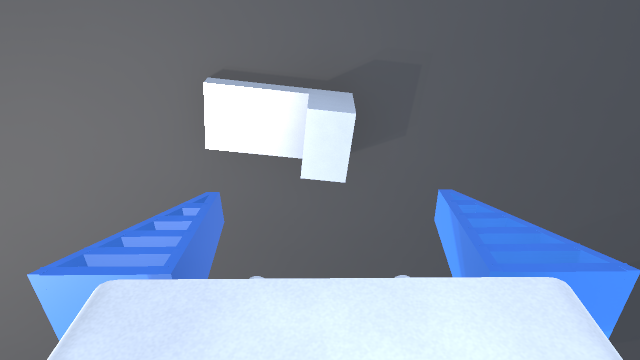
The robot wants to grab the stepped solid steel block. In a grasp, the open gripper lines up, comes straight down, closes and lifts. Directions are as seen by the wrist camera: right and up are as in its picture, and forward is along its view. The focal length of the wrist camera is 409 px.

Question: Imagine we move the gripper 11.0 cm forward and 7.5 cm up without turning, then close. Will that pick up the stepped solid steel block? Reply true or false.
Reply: false

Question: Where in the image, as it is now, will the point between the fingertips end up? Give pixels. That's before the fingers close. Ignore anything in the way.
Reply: (325, 78)
